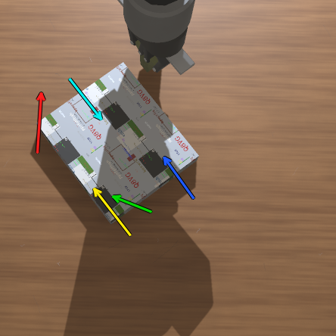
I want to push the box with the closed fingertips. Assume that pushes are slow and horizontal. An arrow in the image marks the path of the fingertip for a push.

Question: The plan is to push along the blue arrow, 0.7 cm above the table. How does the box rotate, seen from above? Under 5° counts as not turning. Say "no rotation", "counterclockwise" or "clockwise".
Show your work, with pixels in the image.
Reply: The push goes from (193, 198) to (164, 157).
In the image, it goes mostly up.
The center of mass is at (117, 142).
The push's line passes right of the center of mass.
Pushing up, right of the center of mass, turns it counterclockwise.
Answer: counterclockwise
